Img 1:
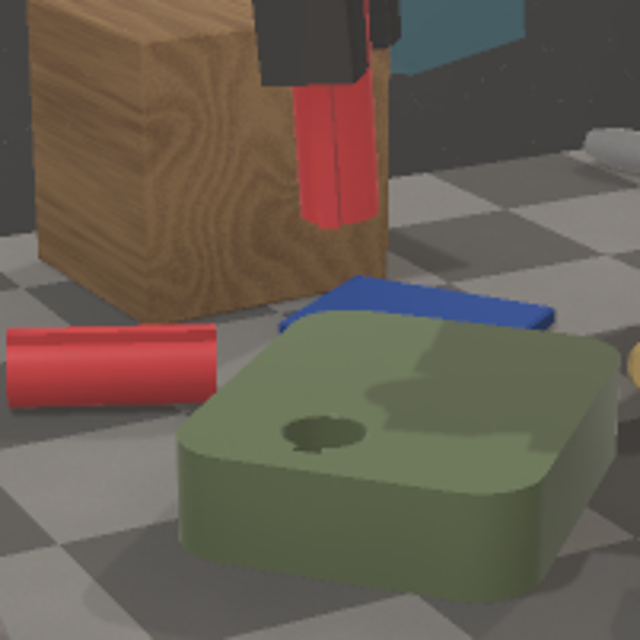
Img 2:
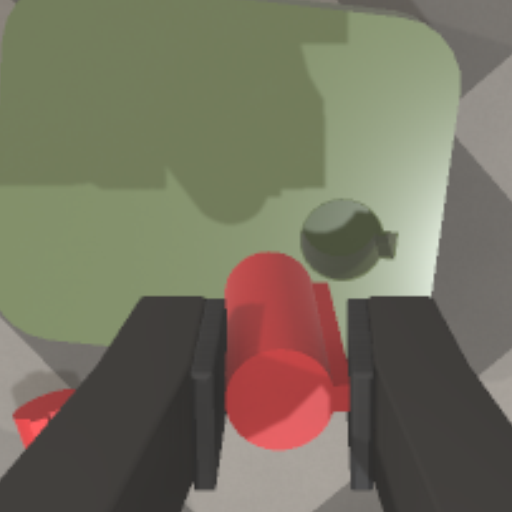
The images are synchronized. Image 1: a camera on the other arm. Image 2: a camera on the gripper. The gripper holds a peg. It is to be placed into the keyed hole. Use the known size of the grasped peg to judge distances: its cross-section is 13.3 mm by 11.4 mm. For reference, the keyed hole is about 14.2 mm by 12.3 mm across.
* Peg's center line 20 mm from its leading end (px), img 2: [274, 349]
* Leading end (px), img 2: [269, 293]
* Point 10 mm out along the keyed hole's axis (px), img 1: [324, 365]
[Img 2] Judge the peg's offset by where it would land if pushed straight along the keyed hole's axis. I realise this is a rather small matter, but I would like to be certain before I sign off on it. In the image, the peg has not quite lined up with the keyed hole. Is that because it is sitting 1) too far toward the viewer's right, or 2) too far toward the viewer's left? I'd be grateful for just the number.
2
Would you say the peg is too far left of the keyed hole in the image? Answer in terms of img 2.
Yes
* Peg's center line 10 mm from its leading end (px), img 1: [335, 145]
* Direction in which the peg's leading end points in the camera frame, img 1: [0.07, 0.93, 0.36]
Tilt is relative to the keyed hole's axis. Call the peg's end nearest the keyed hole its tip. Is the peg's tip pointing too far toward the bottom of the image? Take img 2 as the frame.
No
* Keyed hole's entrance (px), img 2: [342, 240]
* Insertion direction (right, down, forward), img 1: [0.01, 0.95, 0.33]
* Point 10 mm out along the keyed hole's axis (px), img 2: [344, 256]
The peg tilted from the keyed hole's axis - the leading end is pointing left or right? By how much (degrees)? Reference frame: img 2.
3° left
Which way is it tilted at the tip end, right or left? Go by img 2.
left
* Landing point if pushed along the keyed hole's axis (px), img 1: [339, 405]
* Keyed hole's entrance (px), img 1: [324, 431]
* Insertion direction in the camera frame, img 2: [-0.01, -0.25, 0.97]
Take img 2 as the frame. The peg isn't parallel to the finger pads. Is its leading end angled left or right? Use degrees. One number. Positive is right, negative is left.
-4
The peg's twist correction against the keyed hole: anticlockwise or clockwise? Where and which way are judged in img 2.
The twist correction is clockwise.
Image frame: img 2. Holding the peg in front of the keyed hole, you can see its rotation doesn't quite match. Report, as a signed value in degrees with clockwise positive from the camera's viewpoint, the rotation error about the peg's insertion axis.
-7 degrees
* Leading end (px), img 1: [340, 211]
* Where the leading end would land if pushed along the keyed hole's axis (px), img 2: [273, 240]
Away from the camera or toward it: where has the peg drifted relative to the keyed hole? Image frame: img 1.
Away from it
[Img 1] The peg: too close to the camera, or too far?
Too far
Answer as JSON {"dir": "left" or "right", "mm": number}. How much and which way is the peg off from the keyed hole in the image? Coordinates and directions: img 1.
{"dir": "right", "mm": 2.3}
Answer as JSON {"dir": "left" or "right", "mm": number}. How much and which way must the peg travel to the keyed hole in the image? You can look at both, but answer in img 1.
{"dir": "left", "mm": 2.3}
